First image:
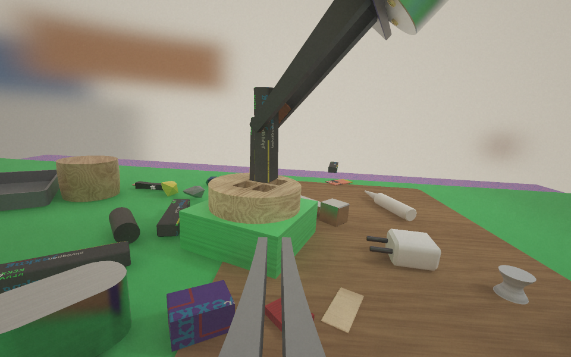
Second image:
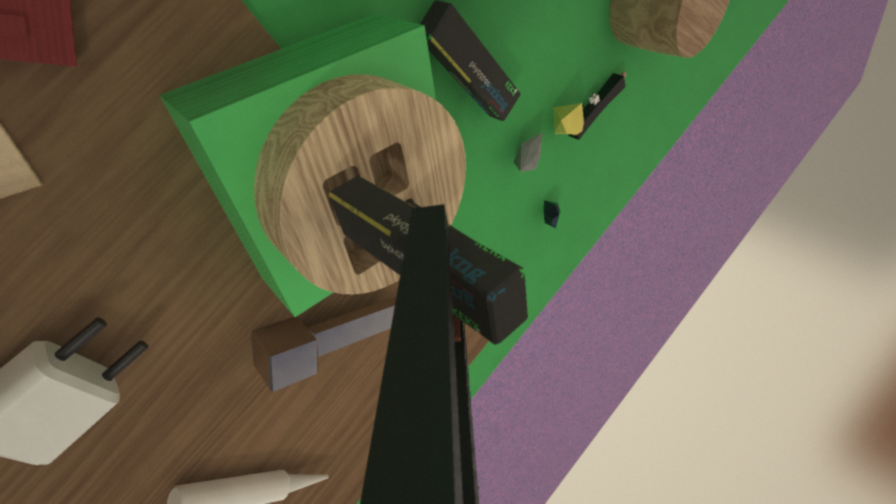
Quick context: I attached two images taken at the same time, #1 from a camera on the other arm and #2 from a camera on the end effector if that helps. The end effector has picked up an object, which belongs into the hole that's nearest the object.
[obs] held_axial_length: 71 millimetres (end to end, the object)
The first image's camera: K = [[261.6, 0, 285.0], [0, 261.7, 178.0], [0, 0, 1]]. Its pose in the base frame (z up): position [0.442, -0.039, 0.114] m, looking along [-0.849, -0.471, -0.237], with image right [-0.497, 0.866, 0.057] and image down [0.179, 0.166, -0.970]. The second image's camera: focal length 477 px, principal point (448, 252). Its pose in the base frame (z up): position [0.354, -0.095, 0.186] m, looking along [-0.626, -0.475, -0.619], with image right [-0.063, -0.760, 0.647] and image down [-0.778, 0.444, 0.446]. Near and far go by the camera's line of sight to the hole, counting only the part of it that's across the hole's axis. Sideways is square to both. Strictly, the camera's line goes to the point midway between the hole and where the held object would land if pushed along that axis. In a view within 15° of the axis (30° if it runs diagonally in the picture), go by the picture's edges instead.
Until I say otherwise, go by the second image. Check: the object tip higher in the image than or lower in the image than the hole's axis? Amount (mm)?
Lower, 1.6 mm
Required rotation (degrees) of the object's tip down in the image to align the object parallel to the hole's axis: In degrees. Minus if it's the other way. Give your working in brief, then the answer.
Tip at (351, 205)
50 mm back along its center line: (451, 270)
If it were straight, that would be at (449, 278)
The difference has a component of 7.5 px up in the image
At about 3.77 px/mm, that's 7.5 / 3.77 = 2.0 mm
Its back end leans asin(2.0 / 50) = 2° that way, so its tip points down in the image
Final answer: -2
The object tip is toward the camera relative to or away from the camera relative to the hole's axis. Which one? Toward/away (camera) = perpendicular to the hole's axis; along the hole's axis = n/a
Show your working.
The second image: tip at (351, 205), hole at (347, 196)
The first image: tip at (266, 180), hole at (264, 188)
Let g be the gap along the axis, d the offset away from the second image's camera, and s the offset downward in the second image
s ≈ 1.6 mm
In the second image it looks 2.8 mm out along the axis: 0.62 g + 0.78 d - 0.01 s = 2.8
In the first image it looks 6.6 mm out along the axis: 0.96 g + 0.28 d = 6.6
Solving: g = 7.6 mm, d = -2.4 mm
Final answer: Toward
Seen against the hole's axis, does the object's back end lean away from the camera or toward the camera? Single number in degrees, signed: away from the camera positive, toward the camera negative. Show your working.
Tip at (351, 205)
50 mm back along its center line: (451, 270)
If it were straight, that would be at (449, 278)
The difference has a component of 2.2 px toward the camera
At about 2.24 px/mm, that's 2.2 / 2.24 = 1.0 mm
Its back end leans asin(1.0 / 50) = 1° that way, so its tip points away from the camera
Final answer: -1
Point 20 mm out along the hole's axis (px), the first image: (265, 164)
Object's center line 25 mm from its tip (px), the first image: (266, 149)
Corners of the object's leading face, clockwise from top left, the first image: (255, 181), (265, 176), (277, 178), (267, 183)
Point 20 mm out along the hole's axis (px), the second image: (379, 220)
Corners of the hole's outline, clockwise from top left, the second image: (320, 182), (356, 163), (370, 209), (338, 228)
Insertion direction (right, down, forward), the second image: [-0.65, -0.45, 0.62]
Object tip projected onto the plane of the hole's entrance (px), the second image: (339, 197)
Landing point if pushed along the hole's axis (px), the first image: (266, 188)
